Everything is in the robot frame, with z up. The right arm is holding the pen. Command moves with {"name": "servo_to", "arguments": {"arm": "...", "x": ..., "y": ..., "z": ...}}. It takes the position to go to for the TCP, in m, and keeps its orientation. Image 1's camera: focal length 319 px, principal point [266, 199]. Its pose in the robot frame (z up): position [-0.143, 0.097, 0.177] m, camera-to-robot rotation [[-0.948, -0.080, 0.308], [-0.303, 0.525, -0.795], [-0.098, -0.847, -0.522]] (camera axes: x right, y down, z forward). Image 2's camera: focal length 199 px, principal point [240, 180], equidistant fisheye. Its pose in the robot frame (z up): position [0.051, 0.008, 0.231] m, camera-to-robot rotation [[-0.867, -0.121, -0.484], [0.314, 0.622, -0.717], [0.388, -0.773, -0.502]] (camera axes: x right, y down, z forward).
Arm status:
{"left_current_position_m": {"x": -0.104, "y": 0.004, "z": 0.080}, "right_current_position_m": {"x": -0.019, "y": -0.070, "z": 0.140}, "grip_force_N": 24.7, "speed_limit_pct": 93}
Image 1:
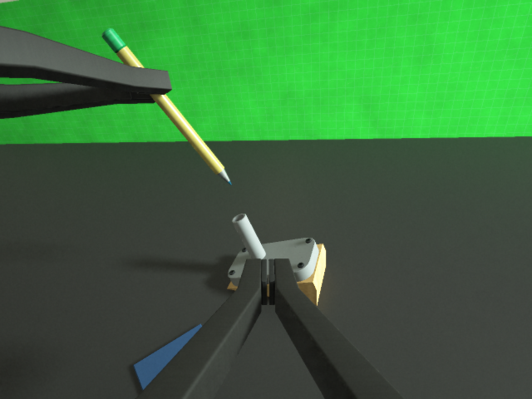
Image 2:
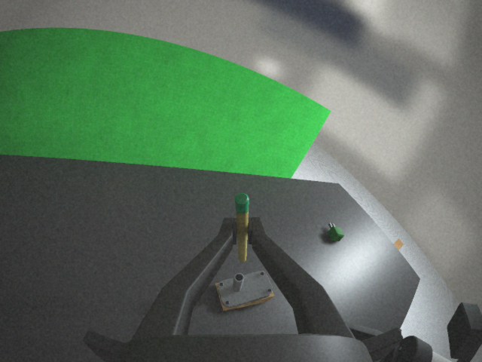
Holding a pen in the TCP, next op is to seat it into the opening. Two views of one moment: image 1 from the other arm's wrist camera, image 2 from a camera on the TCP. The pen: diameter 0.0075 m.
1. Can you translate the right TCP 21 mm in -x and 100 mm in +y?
{"name": "servo_to", "arguments": {"arm": "right", "x": -0.040, "y": 0.030, "z": 0.140}}

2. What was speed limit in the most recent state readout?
93%
